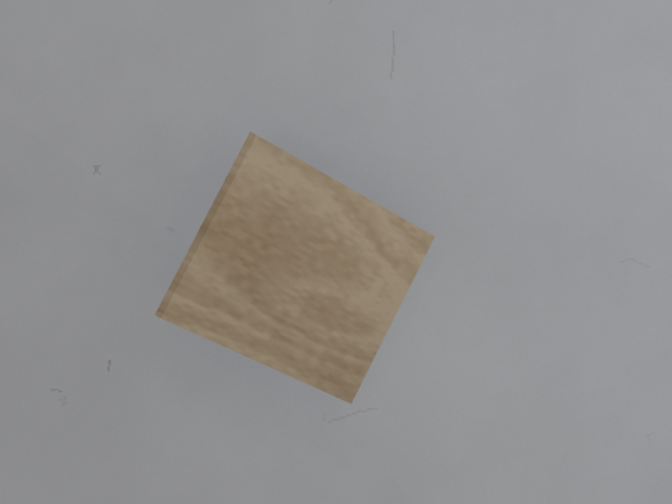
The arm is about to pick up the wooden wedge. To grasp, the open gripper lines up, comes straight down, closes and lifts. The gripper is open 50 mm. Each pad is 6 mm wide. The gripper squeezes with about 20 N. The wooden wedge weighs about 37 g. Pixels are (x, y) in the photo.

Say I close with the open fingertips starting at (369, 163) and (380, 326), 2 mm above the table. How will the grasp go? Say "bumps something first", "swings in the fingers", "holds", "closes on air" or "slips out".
bumps something first
